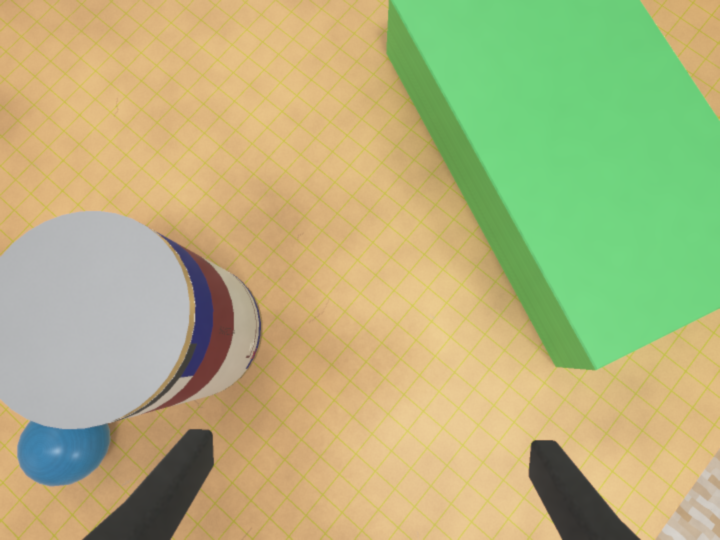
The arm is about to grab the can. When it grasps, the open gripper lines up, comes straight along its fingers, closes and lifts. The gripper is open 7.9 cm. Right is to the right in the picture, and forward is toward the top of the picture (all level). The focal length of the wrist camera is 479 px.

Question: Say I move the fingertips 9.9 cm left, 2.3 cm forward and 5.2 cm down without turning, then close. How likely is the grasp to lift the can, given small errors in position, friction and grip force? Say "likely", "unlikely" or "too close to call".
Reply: likely
